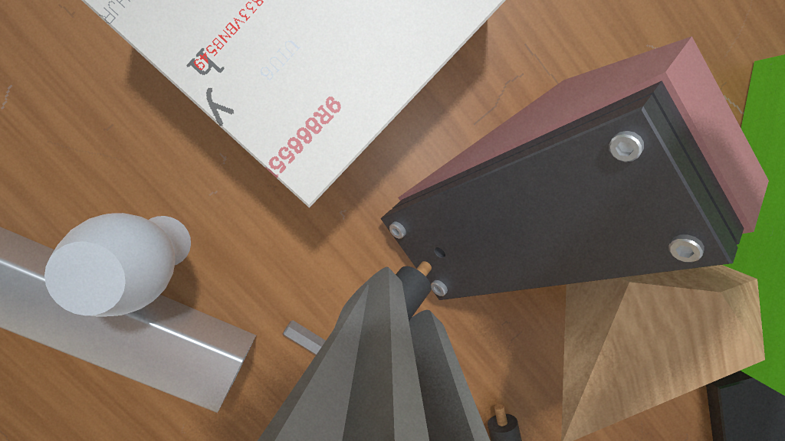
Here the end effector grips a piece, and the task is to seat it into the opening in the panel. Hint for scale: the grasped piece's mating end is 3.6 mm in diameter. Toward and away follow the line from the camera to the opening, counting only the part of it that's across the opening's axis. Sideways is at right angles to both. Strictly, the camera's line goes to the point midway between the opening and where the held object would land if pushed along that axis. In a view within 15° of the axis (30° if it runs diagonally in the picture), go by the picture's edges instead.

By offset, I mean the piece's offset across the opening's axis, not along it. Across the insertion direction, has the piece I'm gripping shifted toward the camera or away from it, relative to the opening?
It has shifted away from the camera.

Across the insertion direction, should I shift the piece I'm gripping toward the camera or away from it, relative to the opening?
I should shift it toward the camera.

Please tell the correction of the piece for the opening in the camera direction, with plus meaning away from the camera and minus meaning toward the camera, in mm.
-1.0 mm

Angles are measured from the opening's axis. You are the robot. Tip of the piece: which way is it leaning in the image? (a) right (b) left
b

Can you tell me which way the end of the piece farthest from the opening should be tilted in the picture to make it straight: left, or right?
Left

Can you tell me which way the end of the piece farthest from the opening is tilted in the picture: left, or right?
Right
